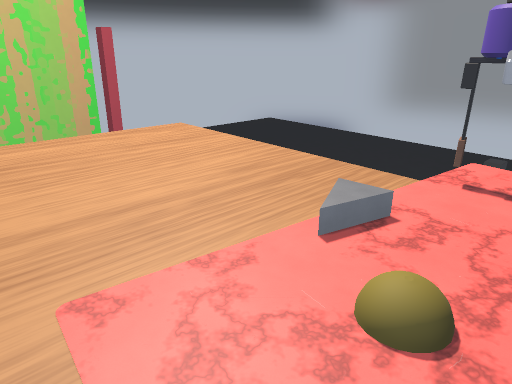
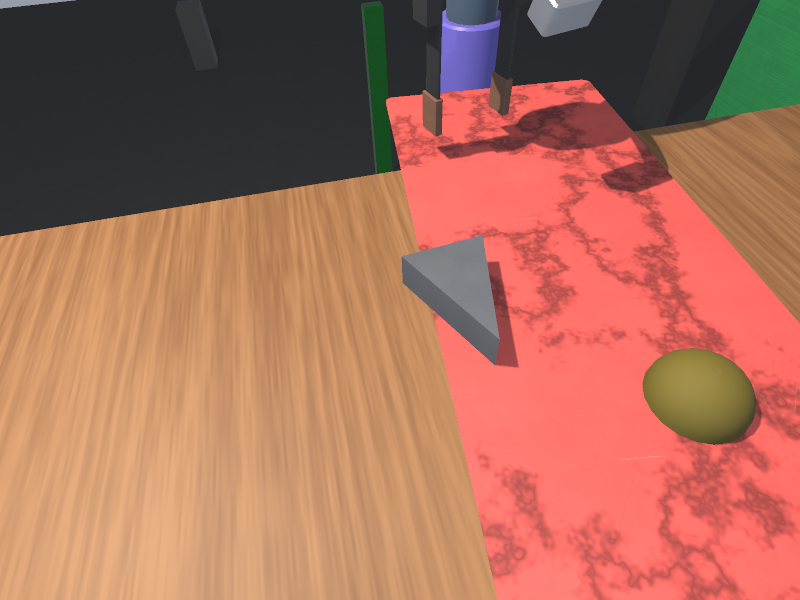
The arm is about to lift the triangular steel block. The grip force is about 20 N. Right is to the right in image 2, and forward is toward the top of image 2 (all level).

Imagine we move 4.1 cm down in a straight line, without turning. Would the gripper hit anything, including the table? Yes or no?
Yes
